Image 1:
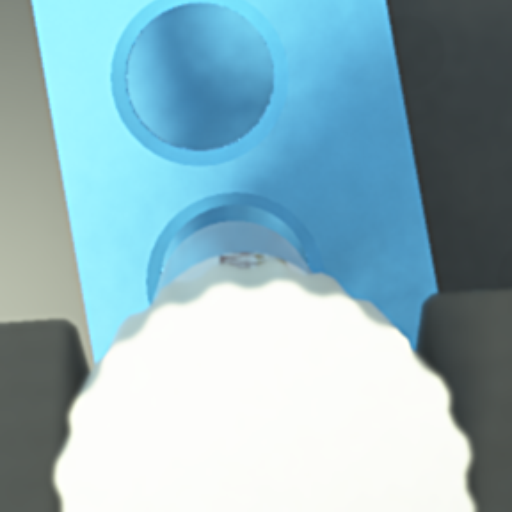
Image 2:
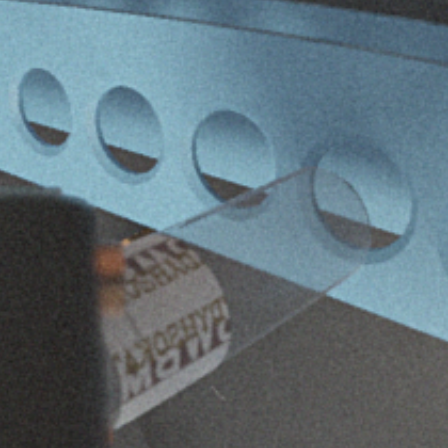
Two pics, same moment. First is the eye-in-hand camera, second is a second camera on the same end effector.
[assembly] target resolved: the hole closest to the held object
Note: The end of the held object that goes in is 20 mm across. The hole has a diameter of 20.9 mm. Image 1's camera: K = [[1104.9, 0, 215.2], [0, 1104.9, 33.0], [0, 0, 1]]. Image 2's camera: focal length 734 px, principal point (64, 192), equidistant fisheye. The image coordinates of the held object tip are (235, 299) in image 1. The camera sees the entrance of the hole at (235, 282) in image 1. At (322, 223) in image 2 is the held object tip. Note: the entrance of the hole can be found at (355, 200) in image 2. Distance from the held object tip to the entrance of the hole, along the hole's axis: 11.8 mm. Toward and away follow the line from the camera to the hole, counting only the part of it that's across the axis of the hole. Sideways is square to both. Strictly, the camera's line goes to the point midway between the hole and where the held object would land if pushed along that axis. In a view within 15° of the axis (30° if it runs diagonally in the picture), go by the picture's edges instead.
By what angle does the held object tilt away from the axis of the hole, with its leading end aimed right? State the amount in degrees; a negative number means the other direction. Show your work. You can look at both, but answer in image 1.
Leading end at (235, 299)
50 mm back along its center line: (249, 393)
If it were straight, that would be at (238, 436)
The difference has a component of 11.2 px right
At about 12.13 px/mm, that's 11.2 / 12.13 = 0.9 mm
Its back end leans asin(0.9 / 50) = 1° that way, so its leading end points left
Answer: -1
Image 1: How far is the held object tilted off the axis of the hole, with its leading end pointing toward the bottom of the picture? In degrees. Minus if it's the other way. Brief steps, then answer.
Leading end at (235, 299)
50 mm back along its center line: (249, 393)
If it were straight, that would be at (238, 436)
The difference has a component of 41.9 px toward the top of the picture
At about 12.19 px/mm, that's 41.9 / 12.19 = 3.4 mm
Its back end leans asin(3.4 / 50) = 4° that way, so its leading end points toward the bottom of the picture
Answer: +4
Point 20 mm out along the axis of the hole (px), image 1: (236, 316)
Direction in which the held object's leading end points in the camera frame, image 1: [-0.01, 0.08, 1.00]
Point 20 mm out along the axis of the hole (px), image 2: (299, 241)
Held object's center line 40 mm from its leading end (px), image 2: (156, 314)
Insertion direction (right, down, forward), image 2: [0.73, -0.32, 0.60]
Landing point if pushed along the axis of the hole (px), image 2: (353, 200)
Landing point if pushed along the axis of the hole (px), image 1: (235, 280)
